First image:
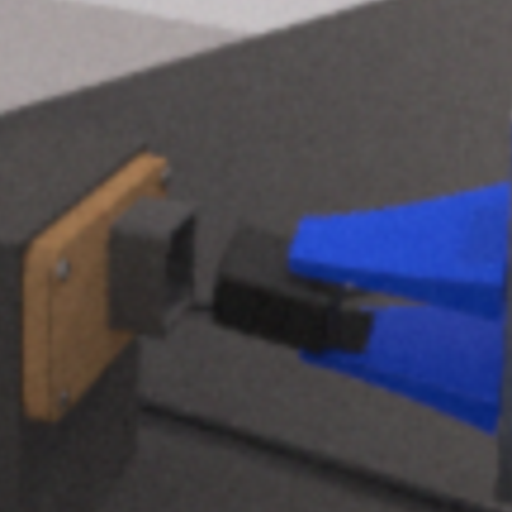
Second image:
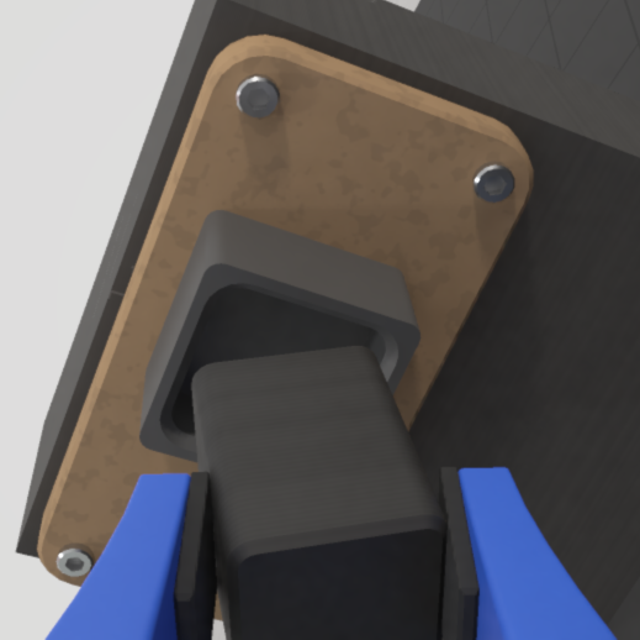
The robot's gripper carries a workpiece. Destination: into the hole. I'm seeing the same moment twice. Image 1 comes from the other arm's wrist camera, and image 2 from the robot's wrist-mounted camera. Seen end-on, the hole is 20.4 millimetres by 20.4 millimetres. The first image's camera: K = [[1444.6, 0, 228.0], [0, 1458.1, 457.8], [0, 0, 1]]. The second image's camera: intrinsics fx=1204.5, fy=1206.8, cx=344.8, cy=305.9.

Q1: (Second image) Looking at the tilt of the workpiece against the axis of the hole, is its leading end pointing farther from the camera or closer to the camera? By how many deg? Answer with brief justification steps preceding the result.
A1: If it were straight, the workpiece would be seen about 35° from end-on
It's seen about 38° from end-on
Its back end leans 38 - 35 = 3° farther from the camera, so its leading end points closer to the camera
So: 3° closer
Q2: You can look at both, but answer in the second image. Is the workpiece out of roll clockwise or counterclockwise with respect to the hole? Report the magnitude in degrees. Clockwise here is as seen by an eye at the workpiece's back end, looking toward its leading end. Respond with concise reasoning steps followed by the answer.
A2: Across its leading end, its midline runs from [203, 435] to [366, 414]
Matched to the hole, that would run from [208, 408] to [359, 440]
So it's rolled about 23° counterclockwise
So: 23° counterclockwise
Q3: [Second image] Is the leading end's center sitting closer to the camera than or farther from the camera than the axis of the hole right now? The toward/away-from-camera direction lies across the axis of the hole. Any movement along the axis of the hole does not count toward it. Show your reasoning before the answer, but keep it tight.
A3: The second image: leading end at [285, 425], hole at [278, 388]
The first image: leading end at [225, 272], hole at [180, 270]
Let g be the gap along the axis, d the offset away from the second image's camera, and s the offset to the right in the second image
s ≈ 0.5 mm
In the second image it looks 3.9 mm out along the axis: 0.54 g + 0.84 d = 3.9
In the first image it looks 10.5 mm out along the axis: 0.97 g - 0.18 d + 0.19 s = 10.5
Solving: g = 10.4 mm, d = -2.0 mm
So: closer
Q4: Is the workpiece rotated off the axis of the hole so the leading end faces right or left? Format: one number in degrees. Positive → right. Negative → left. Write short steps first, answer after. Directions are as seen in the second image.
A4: Leading end at [285, 425]
20 mm back along its center line: [324, 556]
If it were straight, that would be at [296, 551]
The difference has a component of 26.9 px right
At about 11.0 px/mm, that's 26.9 / 11.0 = 2.4 mm
Its back end leans asin(2.4 / 20) = 7° that way, so its leading end points left
So: -7
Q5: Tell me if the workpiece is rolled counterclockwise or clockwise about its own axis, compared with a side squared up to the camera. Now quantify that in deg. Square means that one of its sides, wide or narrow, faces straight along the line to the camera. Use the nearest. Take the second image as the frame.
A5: 12° clockwise
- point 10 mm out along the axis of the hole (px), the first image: [220, 277]
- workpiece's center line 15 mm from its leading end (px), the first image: [285, 290]
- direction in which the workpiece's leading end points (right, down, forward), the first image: [-0.95, -0.29, 0.14]
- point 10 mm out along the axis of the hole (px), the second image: [282, 439]
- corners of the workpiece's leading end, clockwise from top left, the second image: [198, 366], [367, 346], [365, 477], [208, 500]
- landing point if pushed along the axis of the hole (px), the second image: [281, 372]
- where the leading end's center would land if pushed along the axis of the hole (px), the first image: [182, 266]
